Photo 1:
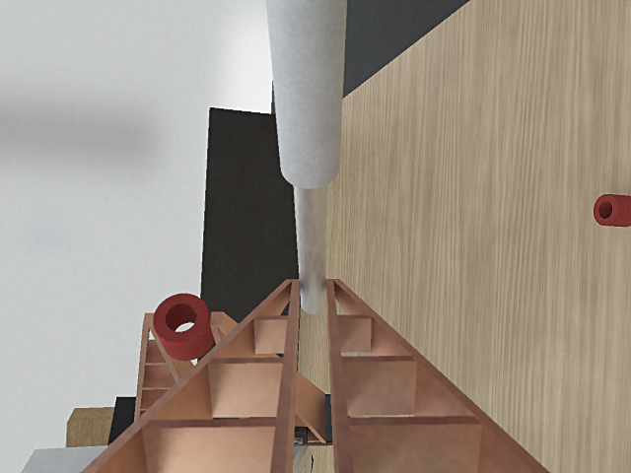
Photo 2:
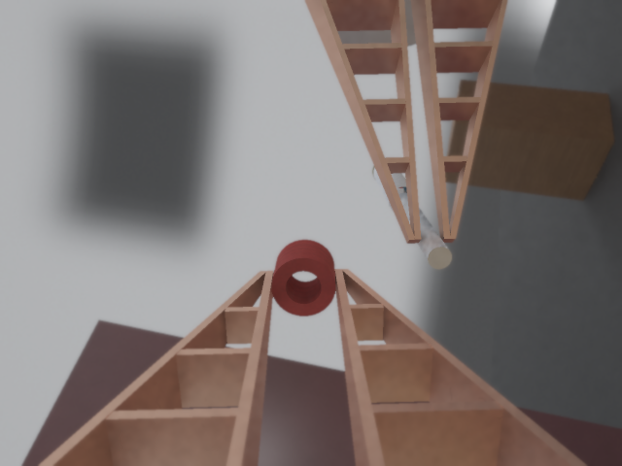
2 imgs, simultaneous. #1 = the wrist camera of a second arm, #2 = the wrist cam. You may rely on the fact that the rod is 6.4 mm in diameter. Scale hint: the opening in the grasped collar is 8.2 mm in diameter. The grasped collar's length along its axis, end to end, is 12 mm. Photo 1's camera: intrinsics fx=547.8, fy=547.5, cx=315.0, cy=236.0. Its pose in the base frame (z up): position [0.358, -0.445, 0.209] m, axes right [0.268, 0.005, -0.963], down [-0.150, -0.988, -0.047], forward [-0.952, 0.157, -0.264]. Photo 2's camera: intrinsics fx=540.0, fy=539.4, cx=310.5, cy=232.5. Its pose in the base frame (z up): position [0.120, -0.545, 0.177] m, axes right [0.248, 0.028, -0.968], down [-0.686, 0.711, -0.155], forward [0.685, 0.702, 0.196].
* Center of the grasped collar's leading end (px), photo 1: (180, 317)
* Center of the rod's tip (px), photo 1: (313, 303)
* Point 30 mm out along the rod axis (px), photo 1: (314, 348)
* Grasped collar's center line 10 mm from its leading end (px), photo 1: (187, 332)
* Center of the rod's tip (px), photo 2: (439, 258)
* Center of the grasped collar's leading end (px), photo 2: (305, 266)
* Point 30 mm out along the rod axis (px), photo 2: (474, 312)
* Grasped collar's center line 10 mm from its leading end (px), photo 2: (303, 283)
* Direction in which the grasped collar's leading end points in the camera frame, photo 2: [0.02, -0.34, 0.94]
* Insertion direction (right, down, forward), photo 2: [-0.02, -0.34, 0.94]
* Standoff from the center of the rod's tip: 6 mm
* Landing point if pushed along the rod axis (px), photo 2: (305, 258)
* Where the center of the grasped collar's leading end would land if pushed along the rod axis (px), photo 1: (176, 308)
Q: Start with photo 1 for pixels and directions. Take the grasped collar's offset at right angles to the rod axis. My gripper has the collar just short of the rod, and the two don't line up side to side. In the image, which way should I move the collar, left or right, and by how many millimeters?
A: Right, 34 mm
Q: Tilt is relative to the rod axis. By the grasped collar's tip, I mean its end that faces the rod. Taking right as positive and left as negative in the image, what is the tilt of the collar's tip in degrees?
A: 2.1°
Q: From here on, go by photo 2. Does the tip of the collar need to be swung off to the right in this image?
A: No.
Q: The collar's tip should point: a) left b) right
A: a
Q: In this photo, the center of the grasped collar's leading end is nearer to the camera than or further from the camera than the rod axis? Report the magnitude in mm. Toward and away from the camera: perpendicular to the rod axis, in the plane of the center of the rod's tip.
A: 12 mm nearer
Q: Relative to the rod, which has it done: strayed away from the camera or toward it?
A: toward
